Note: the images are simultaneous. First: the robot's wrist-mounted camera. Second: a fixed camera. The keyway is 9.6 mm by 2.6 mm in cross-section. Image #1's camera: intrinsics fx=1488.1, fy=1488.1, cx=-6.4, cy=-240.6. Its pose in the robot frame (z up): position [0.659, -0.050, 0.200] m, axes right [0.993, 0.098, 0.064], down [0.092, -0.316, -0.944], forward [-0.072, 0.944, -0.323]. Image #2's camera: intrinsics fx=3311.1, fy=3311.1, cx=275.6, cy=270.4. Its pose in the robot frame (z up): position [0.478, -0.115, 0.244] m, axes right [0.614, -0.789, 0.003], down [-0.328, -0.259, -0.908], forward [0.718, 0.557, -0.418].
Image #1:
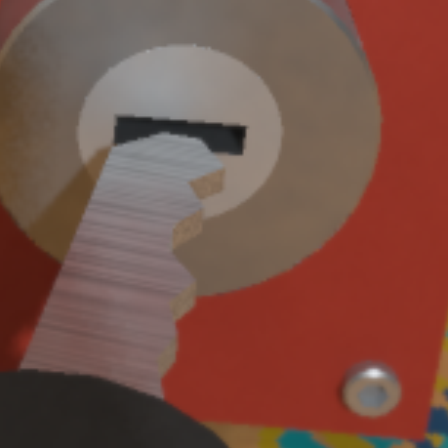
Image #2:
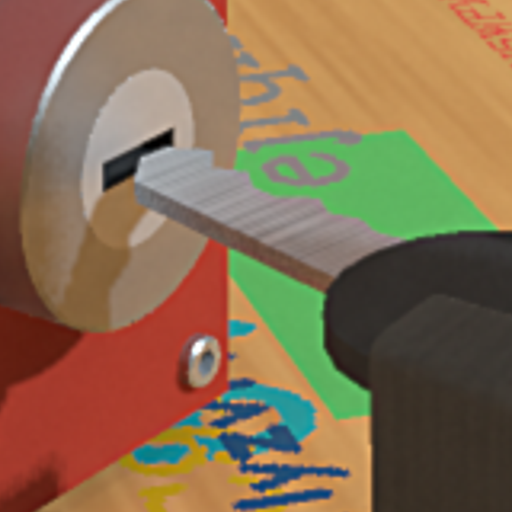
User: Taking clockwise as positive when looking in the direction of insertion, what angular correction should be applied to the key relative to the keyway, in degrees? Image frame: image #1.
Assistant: 3.2°

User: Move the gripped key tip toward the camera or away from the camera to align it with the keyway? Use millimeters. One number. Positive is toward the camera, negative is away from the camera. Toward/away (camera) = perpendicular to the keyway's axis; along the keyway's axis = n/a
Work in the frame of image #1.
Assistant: -0.1

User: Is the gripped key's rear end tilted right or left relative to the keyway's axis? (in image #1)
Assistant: left

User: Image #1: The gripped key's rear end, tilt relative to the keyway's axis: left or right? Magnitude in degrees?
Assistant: left, 13.9 degrees

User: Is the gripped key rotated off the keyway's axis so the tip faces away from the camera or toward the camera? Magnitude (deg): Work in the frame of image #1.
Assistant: away, 3.1 degrees
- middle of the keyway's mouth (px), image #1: (179, 134)
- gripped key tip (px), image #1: (181, 147)
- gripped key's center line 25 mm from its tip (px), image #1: (102, 378)
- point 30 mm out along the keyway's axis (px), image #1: (217, 442)
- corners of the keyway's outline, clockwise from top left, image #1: (116, 114), (246, 125), (242, 155), (112, 144)
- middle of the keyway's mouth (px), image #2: (138, 159)
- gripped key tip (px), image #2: (155, 163)
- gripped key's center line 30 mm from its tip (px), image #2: (406, 282)
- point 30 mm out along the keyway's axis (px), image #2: (450, 247)
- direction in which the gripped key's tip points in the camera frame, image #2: [-0.65, -0.32, 0.69]
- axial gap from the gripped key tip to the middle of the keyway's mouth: 1.7 mm
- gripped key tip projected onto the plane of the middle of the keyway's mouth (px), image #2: (138, 158)
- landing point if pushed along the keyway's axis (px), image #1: (179, 134)
